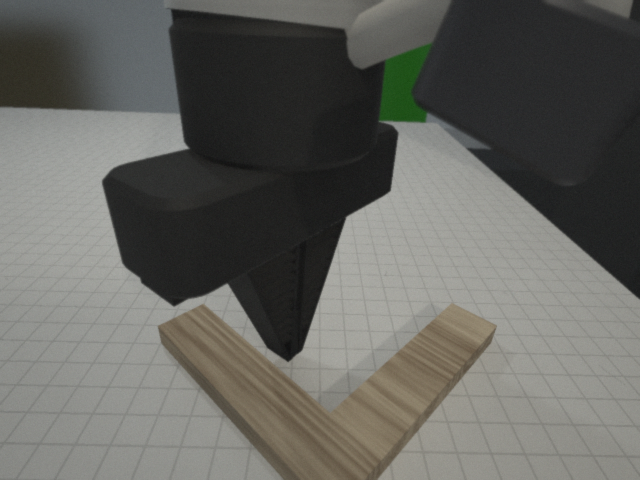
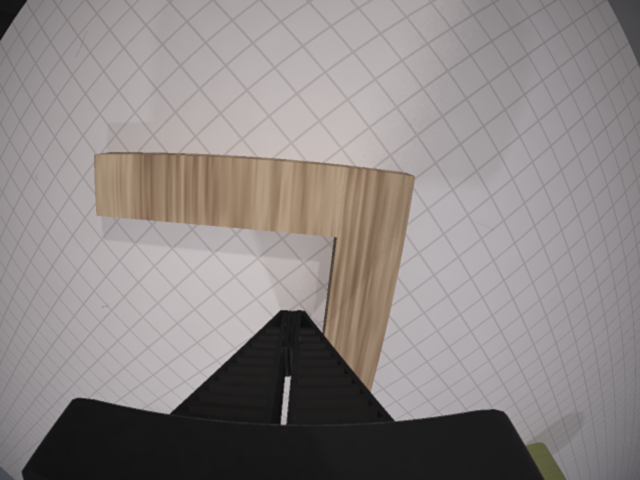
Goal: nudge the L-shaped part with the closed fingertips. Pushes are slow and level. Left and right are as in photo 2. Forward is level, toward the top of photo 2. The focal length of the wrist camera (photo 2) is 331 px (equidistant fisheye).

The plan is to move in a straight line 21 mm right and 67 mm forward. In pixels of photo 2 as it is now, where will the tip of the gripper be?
(339, 179)

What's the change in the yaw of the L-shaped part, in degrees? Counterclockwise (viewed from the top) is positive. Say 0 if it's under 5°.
6

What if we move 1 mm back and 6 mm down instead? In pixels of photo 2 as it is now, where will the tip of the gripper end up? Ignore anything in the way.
(293, 319)

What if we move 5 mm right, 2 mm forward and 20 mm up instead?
(301, 346)

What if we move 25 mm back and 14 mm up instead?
(293, 382)

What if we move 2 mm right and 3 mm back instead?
(298, 329)
